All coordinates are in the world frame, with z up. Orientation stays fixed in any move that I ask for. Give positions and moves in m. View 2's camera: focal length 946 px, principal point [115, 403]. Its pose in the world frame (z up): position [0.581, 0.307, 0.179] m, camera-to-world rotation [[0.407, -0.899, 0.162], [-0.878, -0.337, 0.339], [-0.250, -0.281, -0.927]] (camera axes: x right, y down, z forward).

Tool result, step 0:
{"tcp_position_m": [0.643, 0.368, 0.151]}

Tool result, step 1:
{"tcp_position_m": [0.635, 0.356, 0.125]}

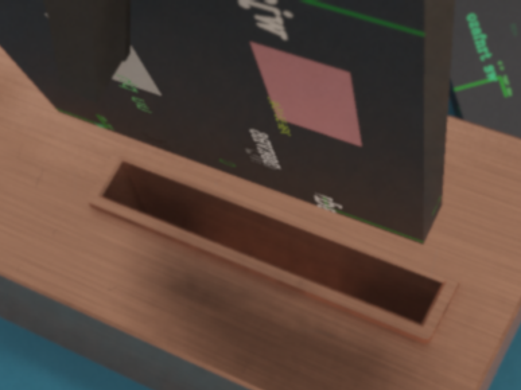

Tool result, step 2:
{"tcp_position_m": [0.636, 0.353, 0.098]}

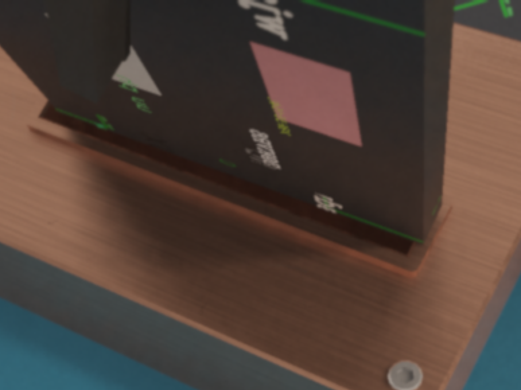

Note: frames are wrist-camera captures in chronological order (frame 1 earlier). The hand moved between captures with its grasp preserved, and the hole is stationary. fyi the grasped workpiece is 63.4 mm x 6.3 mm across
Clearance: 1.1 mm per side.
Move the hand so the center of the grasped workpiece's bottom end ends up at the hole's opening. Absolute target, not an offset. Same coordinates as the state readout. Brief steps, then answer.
Now at [0.636, 0.353, 0.098]
Move by [0.000, 0.003, -0.001]
x: 0.636 + 0.000 = 0.636
y: 0.353 + 0.003 = 0.356
z: 0.098 - 0.001 = 0.097
=> [0.636, 0.356, 0.097]
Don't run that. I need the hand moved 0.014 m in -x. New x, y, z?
[0.622, 0.353, 0.098]
